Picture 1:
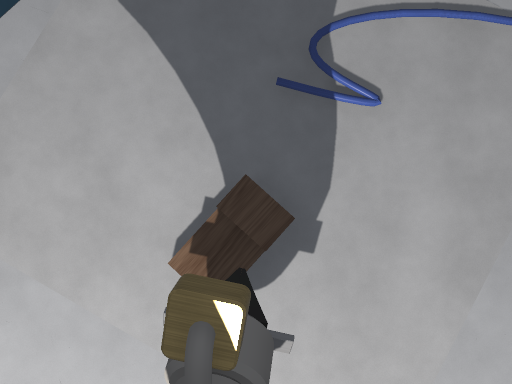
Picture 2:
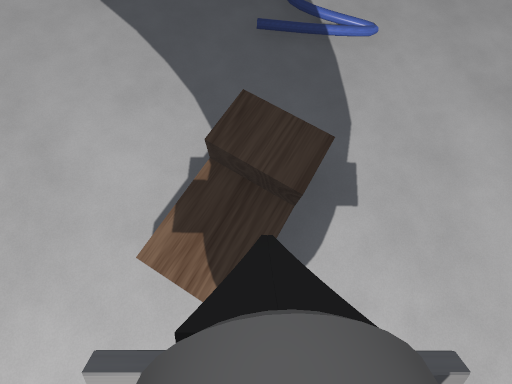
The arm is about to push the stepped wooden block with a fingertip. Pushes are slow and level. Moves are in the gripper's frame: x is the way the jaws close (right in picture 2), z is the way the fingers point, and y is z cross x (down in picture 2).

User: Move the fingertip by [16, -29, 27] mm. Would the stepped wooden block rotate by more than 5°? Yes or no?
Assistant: Yes

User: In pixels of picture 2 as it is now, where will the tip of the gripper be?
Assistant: [296, 171]

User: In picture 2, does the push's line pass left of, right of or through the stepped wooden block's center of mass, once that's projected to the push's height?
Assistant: Right of it
